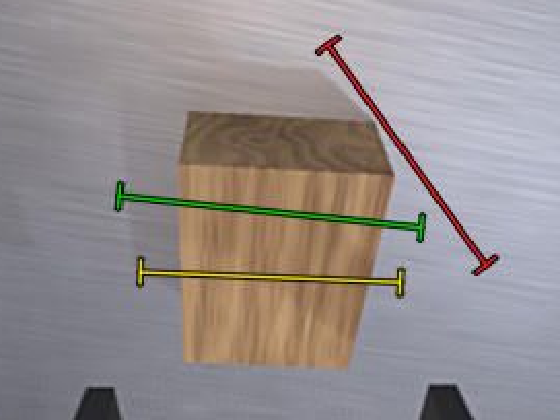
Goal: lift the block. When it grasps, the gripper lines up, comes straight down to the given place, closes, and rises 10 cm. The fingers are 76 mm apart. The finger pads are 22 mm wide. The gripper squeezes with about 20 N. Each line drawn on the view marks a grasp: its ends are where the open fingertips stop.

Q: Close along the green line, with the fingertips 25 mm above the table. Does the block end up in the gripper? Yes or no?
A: Yes
